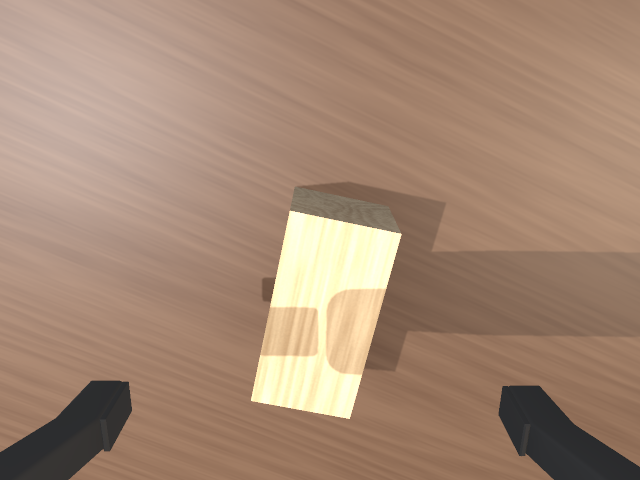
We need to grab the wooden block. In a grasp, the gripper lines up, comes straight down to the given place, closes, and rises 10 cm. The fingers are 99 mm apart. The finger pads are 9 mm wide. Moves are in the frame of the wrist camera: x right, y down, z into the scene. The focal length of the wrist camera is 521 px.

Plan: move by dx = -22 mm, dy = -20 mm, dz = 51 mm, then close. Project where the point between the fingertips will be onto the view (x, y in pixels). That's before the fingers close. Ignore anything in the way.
(255, 300)

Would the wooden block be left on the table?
No.
